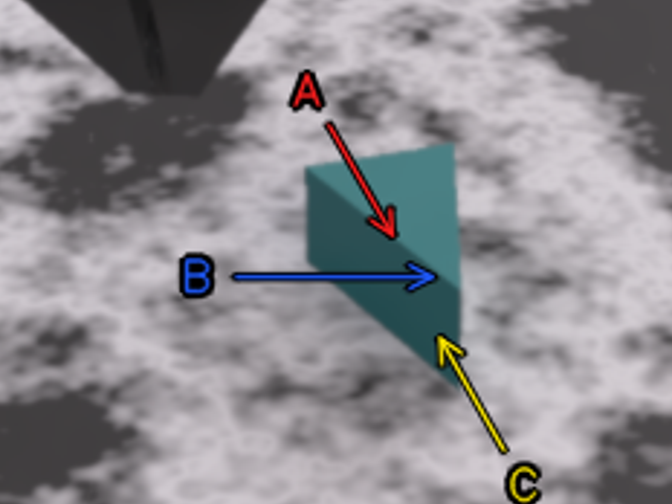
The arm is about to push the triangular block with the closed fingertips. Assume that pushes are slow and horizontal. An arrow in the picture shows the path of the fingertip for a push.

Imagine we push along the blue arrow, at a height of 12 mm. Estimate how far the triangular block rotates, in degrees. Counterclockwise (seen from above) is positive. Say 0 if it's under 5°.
41
